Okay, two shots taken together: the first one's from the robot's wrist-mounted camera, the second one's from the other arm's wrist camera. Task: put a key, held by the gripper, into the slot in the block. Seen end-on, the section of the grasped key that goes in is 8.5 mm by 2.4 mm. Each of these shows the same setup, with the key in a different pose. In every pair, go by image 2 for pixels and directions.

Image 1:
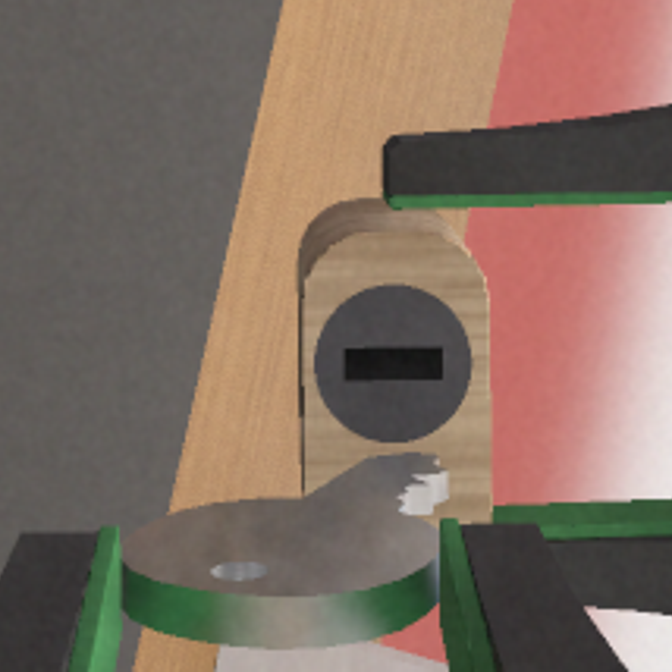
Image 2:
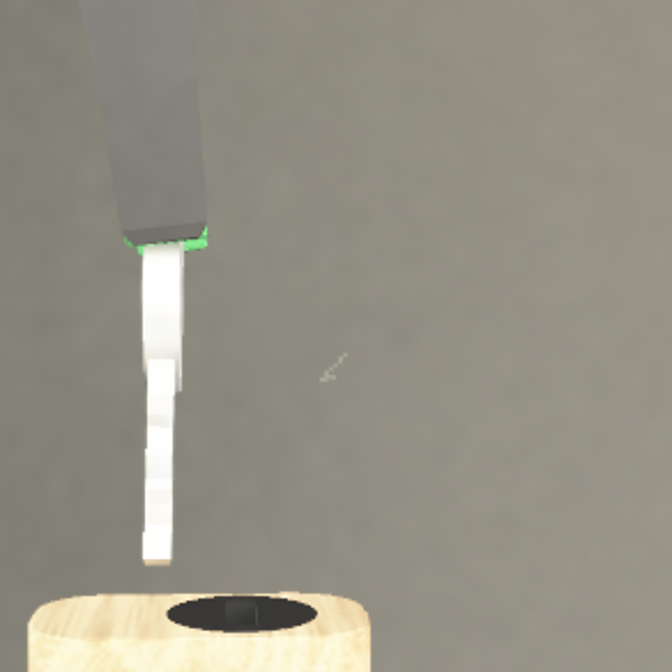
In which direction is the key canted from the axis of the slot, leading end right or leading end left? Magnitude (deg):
left, 1 degree

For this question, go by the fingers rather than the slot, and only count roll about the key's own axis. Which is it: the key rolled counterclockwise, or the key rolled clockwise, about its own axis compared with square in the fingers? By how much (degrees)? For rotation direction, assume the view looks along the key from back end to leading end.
0 degrees

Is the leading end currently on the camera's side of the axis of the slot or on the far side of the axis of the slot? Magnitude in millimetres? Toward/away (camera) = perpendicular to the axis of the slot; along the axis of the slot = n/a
camera's side, 2 mm

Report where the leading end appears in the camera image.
(157, 562)

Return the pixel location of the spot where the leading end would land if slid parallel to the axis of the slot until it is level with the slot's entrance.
(157, 620)

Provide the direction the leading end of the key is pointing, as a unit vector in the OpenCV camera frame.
[0.00, 0.89, -0.45]

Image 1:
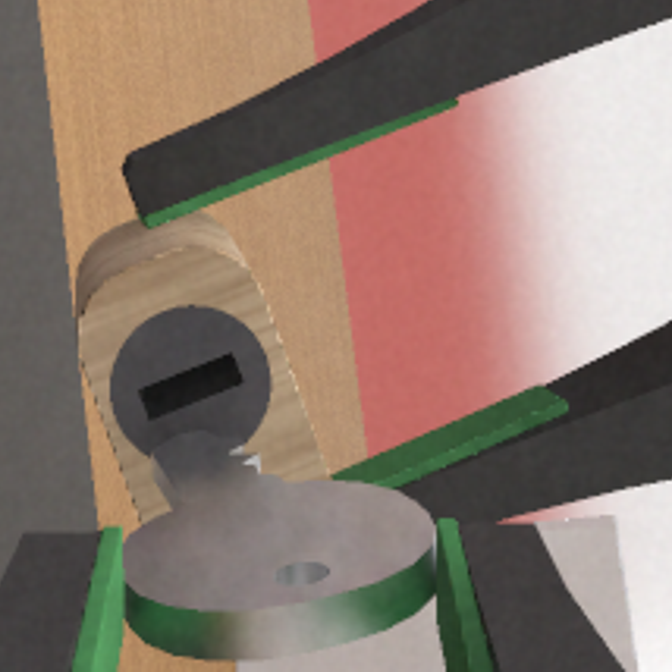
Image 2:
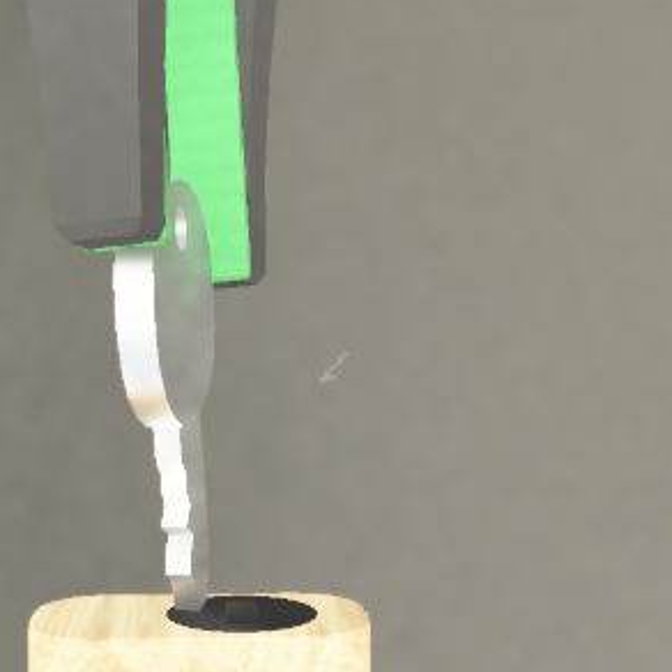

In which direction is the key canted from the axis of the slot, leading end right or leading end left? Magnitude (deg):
right, 4 degrees

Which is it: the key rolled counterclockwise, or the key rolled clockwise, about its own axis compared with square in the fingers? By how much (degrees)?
counterclockwise, 6 degrees

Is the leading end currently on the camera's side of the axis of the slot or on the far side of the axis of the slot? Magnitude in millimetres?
far side, 2 mm

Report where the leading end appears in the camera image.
(190, 605)

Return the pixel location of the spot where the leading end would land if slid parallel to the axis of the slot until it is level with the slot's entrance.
(190, 609)

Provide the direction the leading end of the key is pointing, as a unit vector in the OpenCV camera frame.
[0.07, 0.99, 0.10]

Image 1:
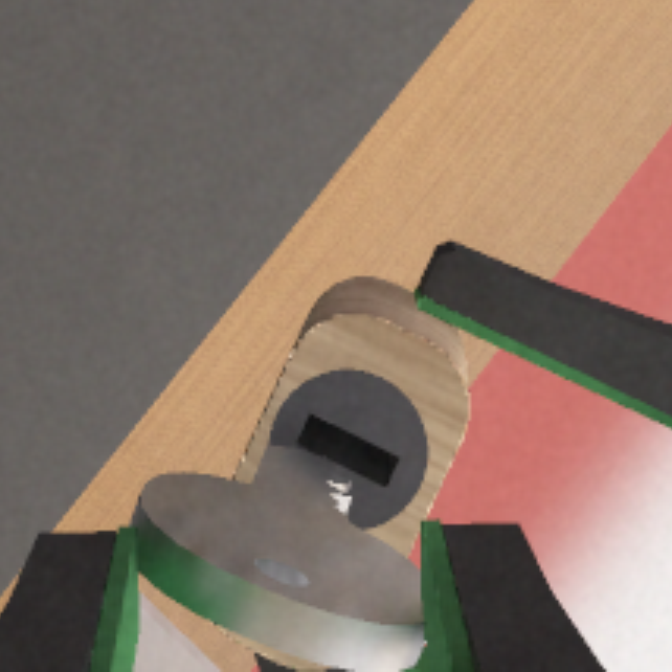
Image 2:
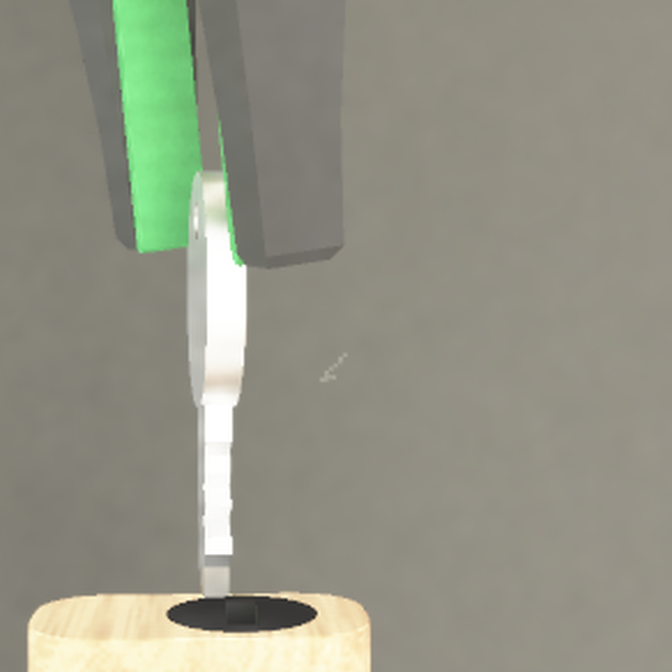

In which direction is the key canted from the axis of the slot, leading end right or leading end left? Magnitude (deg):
0 degrees

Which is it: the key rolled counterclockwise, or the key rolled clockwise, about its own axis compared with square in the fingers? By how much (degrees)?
clockwise, 21 degrees

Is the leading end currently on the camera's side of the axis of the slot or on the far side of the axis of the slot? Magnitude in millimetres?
far side, 2 mm

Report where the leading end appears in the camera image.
(214, 593)

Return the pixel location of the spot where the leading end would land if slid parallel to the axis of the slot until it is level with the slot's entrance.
(214, 607)

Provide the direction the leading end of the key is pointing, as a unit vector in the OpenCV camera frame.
[0.00, 1.00, -0.03]
